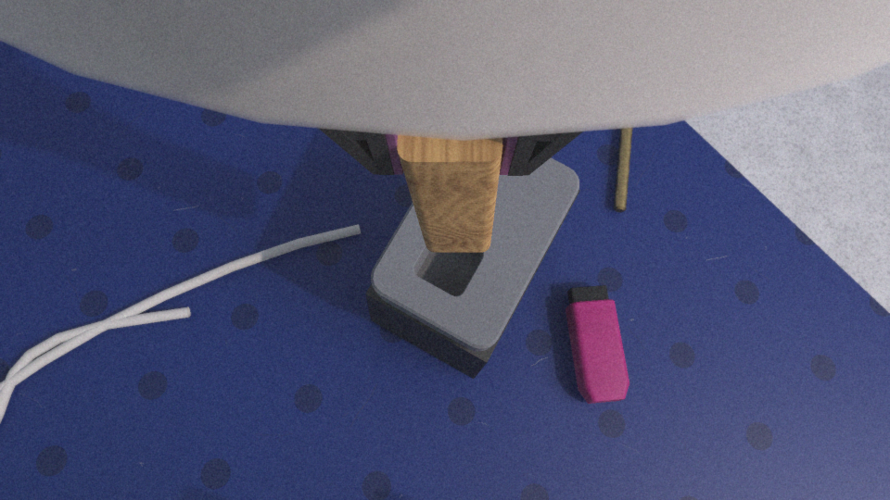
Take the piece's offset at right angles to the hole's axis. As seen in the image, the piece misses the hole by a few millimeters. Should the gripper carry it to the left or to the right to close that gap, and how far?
To the left, 3 mm

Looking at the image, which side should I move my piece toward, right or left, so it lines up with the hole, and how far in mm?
Left, 3 mm

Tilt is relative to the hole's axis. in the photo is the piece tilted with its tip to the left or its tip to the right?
right

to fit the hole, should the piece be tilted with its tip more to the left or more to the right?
left

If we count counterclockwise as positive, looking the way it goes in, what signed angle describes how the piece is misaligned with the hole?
29°

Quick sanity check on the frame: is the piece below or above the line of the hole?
Above
